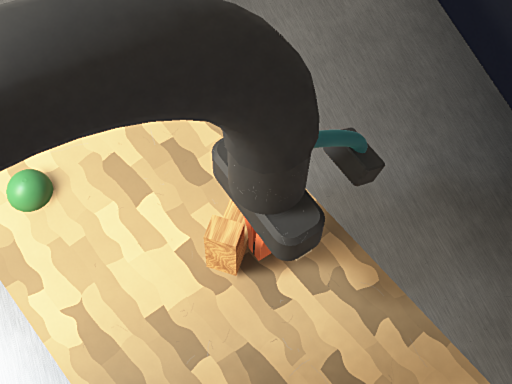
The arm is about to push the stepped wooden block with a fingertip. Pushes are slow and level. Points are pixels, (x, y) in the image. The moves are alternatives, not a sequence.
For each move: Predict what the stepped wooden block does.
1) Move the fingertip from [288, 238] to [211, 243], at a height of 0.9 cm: It slides, and turns counterclockwise by about 50° (seen from above).
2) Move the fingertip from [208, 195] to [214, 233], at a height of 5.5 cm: It slides, and turns counterclockwise by about 30° (seen from above).
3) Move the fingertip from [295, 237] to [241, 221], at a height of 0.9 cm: It slides, and turns counterclockwise by about 35° (seen from above).
